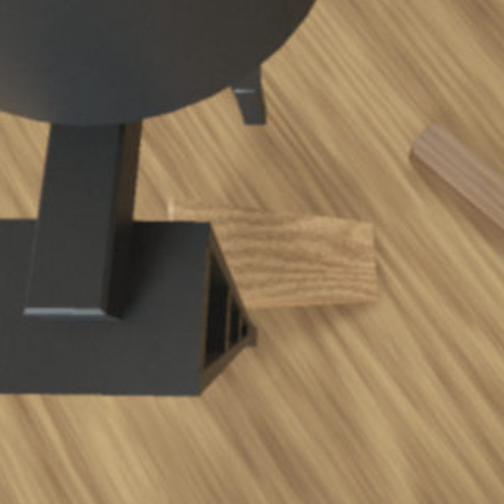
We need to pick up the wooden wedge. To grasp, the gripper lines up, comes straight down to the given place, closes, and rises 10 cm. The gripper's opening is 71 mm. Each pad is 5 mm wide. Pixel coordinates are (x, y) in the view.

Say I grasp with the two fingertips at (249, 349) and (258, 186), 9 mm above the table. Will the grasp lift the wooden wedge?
Yes.
